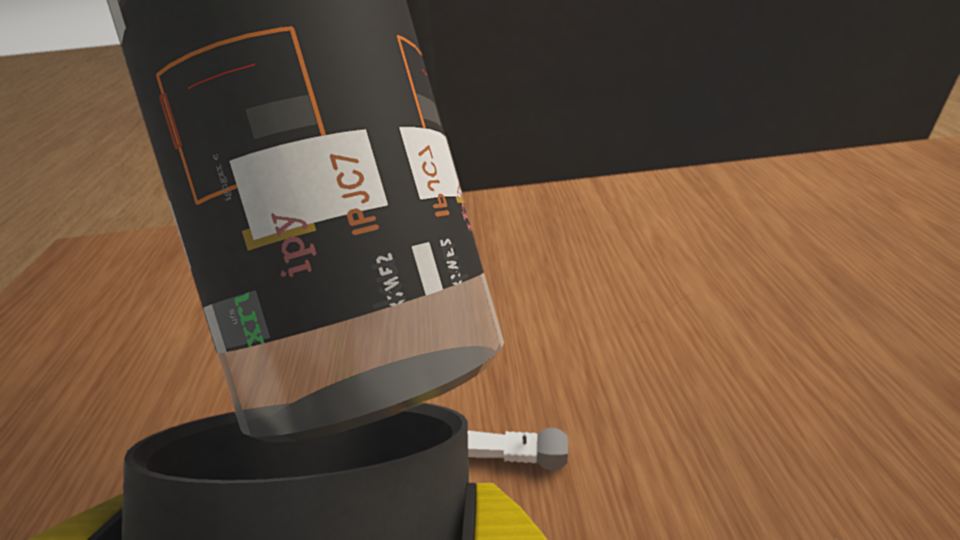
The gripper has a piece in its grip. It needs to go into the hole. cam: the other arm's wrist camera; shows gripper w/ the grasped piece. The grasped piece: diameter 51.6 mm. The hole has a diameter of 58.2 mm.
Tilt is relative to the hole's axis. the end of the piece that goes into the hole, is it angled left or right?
right
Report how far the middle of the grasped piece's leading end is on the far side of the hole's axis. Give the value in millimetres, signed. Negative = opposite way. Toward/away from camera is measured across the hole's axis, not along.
-9
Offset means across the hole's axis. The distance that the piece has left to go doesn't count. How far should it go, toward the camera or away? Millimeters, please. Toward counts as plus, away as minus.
-9 mm
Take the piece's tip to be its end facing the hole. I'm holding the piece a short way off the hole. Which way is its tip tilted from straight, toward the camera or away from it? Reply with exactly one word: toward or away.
away
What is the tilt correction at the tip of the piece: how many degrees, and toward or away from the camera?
2° toward the camera
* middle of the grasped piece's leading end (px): (381, 386)
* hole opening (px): (313, 428)
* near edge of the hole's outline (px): (301, 472)
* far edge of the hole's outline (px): (320, 402)
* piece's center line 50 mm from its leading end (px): (309, 142)
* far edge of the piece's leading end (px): (374, 368)
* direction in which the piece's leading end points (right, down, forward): [0.28, 0.96, 0.04]
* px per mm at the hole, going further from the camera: 1.2
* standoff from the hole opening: 9 mm
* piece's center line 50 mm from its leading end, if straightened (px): (379, 139)
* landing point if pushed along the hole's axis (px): (382, 433)
